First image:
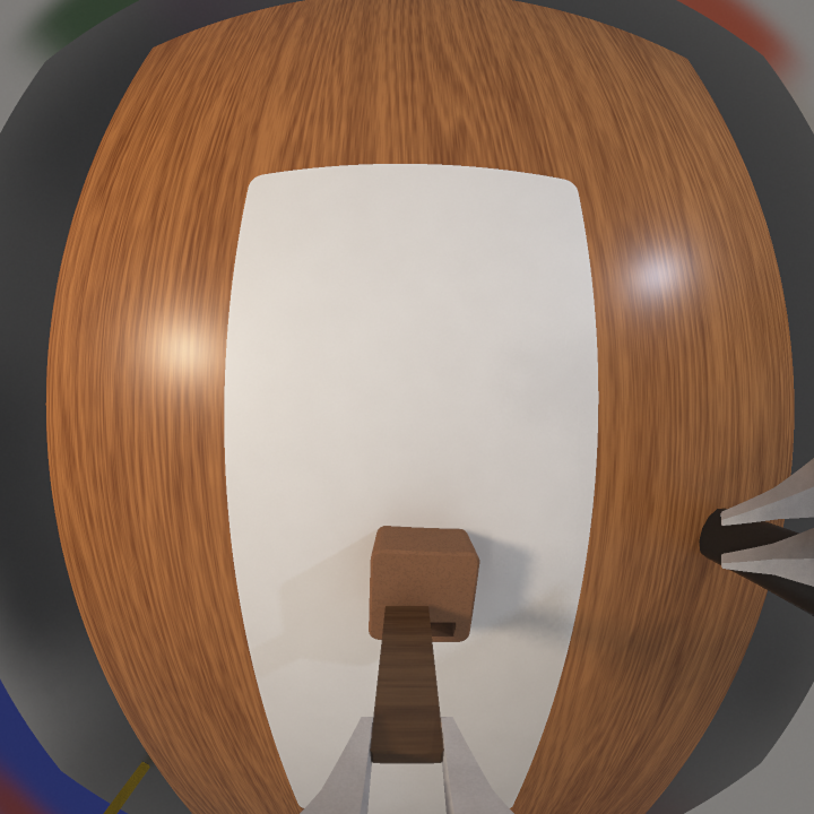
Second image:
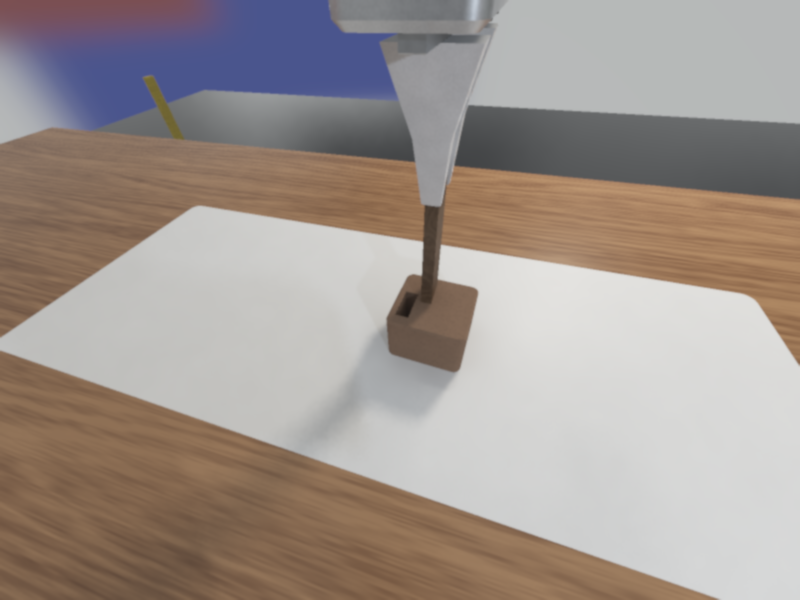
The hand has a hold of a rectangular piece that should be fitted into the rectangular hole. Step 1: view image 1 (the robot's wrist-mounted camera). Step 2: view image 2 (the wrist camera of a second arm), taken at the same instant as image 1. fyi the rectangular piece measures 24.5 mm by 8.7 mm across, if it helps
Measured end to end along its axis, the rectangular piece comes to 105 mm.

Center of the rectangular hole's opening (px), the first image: [432, 629]
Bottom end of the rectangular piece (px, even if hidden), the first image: [406, 611]
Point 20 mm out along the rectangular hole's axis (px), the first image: [435, 649]
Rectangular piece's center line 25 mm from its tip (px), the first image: [406, 635]
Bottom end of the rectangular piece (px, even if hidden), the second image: [429, 293]
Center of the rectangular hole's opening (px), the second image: [406, 303]
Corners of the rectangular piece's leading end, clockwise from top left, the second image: [428, 283], [436, 285], [430, 303], [421, 302]
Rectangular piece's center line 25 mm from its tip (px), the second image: [430, 270]
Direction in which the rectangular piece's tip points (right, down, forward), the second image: [0.02, 0.69, 0.72]
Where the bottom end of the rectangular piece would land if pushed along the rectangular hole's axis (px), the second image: [429, 294]
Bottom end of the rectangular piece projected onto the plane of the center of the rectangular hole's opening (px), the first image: [406, 610]
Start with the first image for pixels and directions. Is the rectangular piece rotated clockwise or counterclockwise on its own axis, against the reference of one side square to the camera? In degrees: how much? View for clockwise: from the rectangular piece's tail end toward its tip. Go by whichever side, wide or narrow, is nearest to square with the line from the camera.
0°
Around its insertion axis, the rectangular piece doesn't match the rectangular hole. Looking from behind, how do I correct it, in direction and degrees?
Clockwise by 3°
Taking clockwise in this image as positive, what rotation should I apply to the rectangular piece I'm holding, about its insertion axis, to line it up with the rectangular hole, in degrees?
+3°
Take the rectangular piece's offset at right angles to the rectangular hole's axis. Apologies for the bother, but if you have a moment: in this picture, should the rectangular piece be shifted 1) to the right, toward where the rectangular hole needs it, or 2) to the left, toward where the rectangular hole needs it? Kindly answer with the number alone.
1
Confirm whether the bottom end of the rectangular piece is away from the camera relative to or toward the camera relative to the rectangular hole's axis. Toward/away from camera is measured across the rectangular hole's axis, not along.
Toward
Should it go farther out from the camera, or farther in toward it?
Farther out from the camera, 15.8 mm.
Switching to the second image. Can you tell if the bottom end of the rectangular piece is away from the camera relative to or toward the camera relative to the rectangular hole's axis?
Away
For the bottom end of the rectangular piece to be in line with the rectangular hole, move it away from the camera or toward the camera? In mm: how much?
Toward, 11.6 mm
